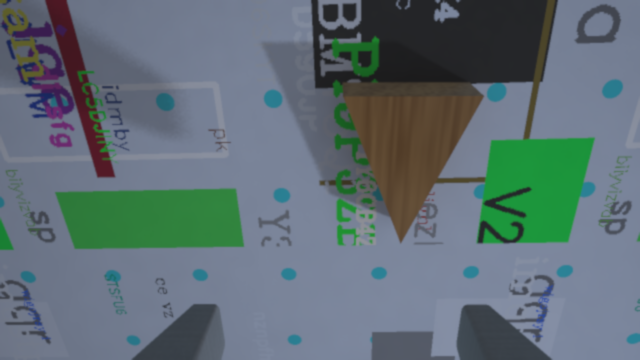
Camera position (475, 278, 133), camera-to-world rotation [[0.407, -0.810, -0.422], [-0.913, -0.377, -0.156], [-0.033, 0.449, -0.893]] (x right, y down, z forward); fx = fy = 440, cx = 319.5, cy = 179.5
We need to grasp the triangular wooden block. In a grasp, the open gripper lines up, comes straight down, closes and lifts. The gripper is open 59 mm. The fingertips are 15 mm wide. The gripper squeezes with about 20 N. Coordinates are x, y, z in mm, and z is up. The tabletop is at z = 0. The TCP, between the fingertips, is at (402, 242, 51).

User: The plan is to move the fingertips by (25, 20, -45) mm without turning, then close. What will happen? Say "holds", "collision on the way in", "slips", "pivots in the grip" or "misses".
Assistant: collision on the way in

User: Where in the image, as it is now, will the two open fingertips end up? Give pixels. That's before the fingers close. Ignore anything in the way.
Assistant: (218, 143) and (409, 140)

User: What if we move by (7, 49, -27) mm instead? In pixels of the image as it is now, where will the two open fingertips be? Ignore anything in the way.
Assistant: (86, 180) and (294, 178)
